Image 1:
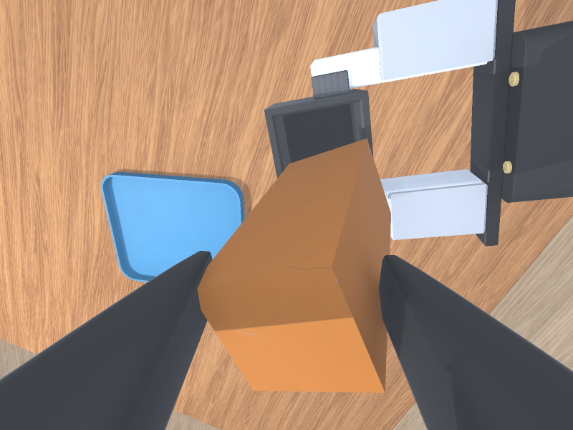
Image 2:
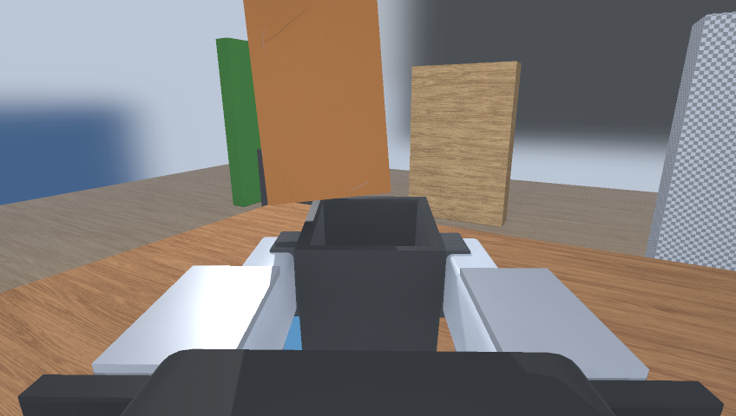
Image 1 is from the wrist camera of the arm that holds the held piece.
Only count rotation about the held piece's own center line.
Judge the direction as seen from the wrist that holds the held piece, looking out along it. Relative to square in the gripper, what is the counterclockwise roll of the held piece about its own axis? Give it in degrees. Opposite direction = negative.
+24
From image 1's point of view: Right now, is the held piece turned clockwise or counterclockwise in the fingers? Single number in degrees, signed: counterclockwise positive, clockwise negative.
+24
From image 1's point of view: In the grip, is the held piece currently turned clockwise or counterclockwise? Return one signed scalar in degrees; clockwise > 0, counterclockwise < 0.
-24
